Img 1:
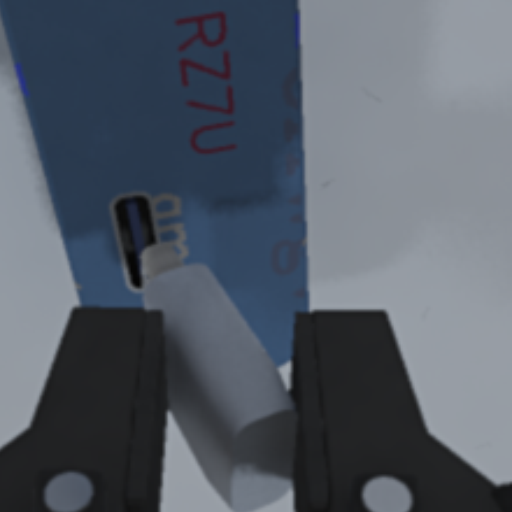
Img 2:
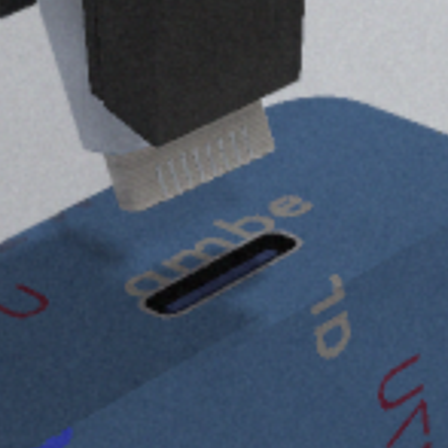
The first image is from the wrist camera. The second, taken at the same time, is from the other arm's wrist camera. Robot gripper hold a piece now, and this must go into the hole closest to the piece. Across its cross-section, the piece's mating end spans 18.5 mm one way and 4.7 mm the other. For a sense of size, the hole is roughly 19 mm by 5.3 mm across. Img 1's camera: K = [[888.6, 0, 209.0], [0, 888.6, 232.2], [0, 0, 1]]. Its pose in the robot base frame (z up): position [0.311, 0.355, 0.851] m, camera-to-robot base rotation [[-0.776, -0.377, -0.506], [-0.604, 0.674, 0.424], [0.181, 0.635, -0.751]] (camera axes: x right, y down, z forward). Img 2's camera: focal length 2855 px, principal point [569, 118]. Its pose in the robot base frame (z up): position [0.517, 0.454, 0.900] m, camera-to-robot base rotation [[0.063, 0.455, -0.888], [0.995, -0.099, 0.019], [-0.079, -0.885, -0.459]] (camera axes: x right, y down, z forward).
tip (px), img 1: [158, 291]
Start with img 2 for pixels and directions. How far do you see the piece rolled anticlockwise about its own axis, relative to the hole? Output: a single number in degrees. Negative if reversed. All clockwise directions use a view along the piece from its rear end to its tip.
-5
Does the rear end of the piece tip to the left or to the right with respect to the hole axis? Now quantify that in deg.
left, 7 degrees
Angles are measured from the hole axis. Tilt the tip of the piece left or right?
Left
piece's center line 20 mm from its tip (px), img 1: [217, 388]
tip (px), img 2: [198, 179]
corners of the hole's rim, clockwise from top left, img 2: [137, 303], [271, 229], [303, 243], [169, 318]
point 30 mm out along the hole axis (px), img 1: [167, 393]
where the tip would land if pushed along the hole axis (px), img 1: [148, 242]
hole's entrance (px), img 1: [139, 244]
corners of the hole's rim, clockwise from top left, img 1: [112, 199], [147, 192], [164, 284], [132, 290]
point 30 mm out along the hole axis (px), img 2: [182, 21]
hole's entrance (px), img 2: [221, 273]
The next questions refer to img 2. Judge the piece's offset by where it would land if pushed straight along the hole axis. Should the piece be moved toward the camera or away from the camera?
toward the camera
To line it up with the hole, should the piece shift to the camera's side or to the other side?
the camera's side
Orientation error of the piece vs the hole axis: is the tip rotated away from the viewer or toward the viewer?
toward
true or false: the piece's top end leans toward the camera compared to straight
false
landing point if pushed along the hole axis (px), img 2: [213, 268]
